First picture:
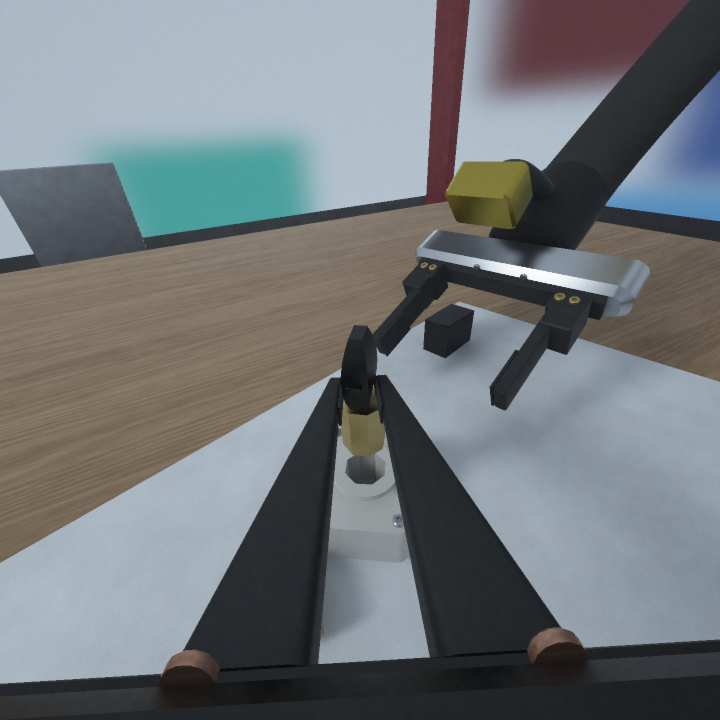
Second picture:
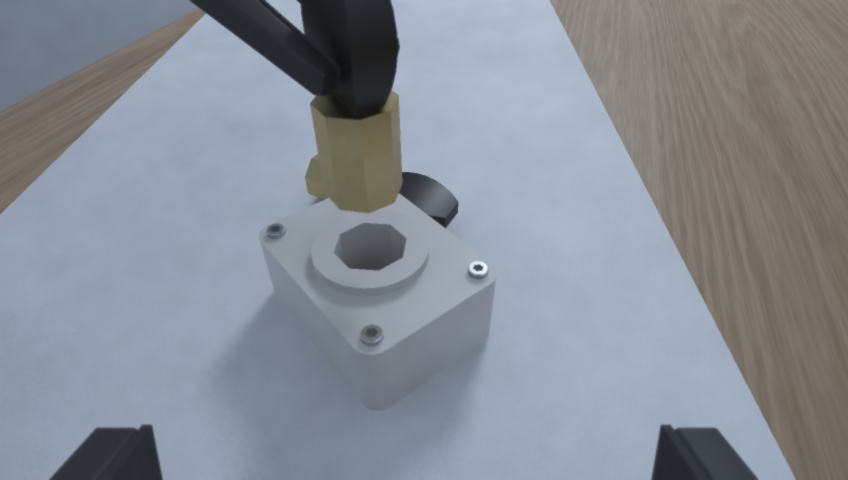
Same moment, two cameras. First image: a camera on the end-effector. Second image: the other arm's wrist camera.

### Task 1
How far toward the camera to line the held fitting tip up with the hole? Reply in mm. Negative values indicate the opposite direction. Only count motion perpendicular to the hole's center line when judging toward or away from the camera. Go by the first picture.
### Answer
-0.2
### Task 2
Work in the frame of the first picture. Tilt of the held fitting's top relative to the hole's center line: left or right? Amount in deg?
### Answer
0 deg
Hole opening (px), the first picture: x=365, y=467
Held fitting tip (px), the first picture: x=364, y=441
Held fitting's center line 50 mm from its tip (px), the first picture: x=359, y=354
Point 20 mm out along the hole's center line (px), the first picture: x=363, y=440
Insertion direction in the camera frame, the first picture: [0.05, 0.83, 0.56]
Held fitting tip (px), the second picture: x=364, y=191
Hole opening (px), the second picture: x=370, y=245
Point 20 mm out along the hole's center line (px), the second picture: x=365, y=189
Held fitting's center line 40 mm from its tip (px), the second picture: x=348, y=40
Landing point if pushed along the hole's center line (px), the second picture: x=369, y=245
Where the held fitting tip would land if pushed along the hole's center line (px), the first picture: x=365, y=467
